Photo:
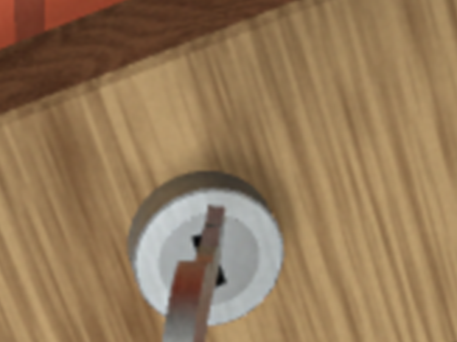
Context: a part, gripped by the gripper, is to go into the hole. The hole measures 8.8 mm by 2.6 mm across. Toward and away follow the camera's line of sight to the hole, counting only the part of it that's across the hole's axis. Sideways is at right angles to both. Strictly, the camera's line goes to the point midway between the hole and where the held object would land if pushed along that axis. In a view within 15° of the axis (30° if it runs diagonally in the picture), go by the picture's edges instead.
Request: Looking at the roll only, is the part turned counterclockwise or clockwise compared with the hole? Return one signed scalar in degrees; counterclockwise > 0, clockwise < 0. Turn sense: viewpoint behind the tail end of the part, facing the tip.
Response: -20.9

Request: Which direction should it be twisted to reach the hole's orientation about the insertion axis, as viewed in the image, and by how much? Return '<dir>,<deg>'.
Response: counterclockwise,20.9

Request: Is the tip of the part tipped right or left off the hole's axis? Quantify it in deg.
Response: 14.5° right

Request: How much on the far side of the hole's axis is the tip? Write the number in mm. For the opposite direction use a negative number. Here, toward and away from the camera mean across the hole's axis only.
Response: -9

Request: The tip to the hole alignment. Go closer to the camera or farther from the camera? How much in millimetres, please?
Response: 9 mm farther
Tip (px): (216,220)
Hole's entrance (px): (209,260)
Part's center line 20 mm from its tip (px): (201,288)
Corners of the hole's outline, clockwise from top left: (190,237), (208,230), (226,283), (209,289)
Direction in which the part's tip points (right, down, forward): [0.22, -0.51, 0.83]

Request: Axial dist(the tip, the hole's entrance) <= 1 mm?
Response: No
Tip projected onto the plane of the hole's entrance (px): (206,198)
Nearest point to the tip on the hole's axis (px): (218,284)
